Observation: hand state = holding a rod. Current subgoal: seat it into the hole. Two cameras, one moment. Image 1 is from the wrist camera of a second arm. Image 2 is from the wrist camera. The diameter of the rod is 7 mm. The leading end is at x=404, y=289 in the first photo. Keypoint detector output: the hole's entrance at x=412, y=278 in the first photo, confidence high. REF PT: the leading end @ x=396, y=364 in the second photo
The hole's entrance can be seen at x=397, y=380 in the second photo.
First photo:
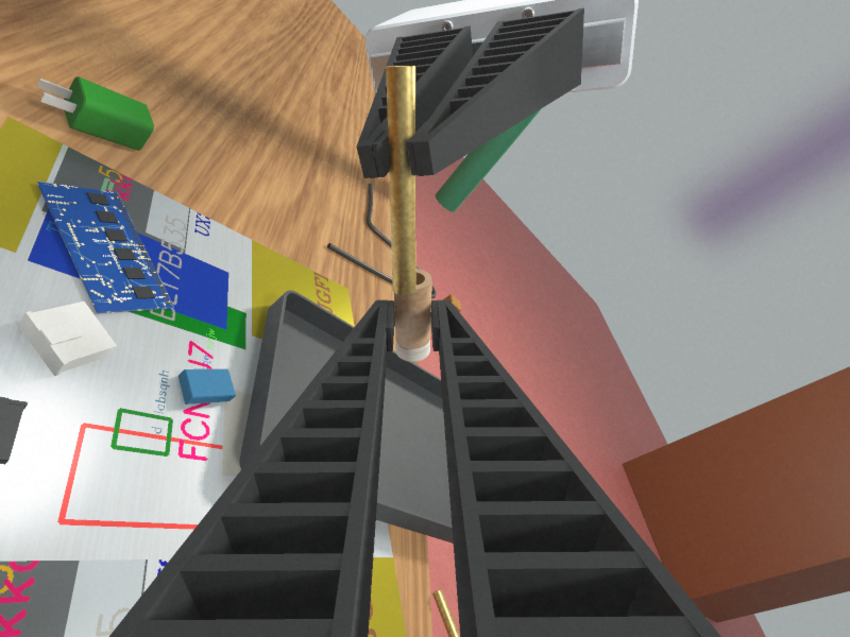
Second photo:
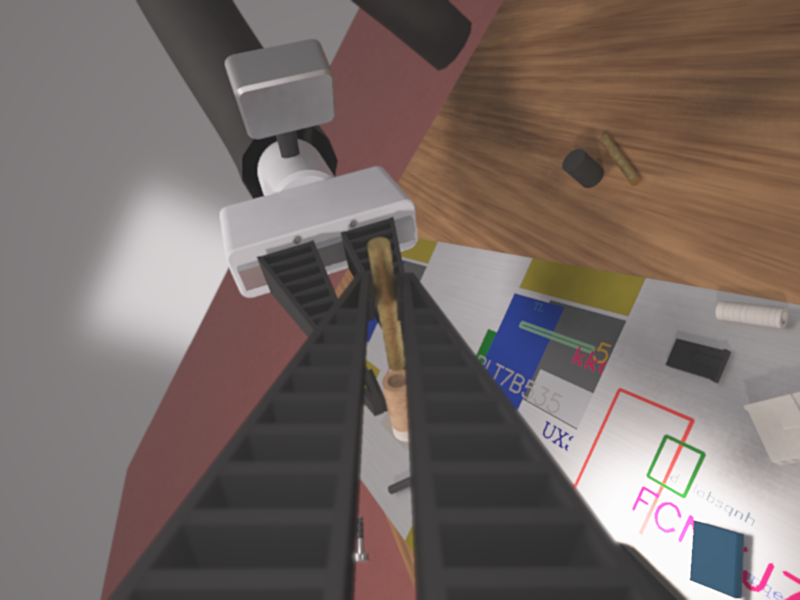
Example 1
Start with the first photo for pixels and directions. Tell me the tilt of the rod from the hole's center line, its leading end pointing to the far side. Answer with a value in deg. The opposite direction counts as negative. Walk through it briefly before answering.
If it were straight, the rod would be seen about 56° from end-on
It's seen about 64° from end-on
Its tail end leans 64 - 56 = 8° to the far side, so its leading end points to the near side
Answer: -8
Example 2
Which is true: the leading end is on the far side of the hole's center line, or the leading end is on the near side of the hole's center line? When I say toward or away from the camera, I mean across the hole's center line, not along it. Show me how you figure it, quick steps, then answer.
The first photo: leading end at x=404, y=289, hole at x=412, y=278
The second photo: leading end at x=396, y=364, hole at x=397, y=380
Let g be the gap along the axis, d the offset away from the first photo's camera, and s the offset to the right in the first photo
s ≈ -2.6 mm
In the first photo it looks -3.4 mm out along the axis: 0.84 g + 0.54 d + 0.01 s = -3.4
In the second photo it looks 6.4 mm out along the axis: 0.7 g - 0.69 d - 0.15 s = 6.4
Solving: g = 1.0 mm, d = -7.7 mm
Answer: Near side
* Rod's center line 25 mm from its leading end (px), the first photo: x=402, y=208
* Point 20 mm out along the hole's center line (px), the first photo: x=412, y=220
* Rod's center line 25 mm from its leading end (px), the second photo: x=390, y=321
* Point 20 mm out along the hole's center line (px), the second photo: x=389, y=341
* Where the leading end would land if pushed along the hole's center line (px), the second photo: x=396, y=365
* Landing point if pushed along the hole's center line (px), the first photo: x=404, y=292
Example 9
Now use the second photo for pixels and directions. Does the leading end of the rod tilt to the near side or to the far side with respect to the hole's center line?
Far side
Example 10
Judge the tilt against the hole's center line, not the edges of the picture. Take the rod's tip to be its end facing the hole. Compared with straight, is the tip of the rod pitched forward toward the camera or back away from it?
The tip is pitched back away from the camera.
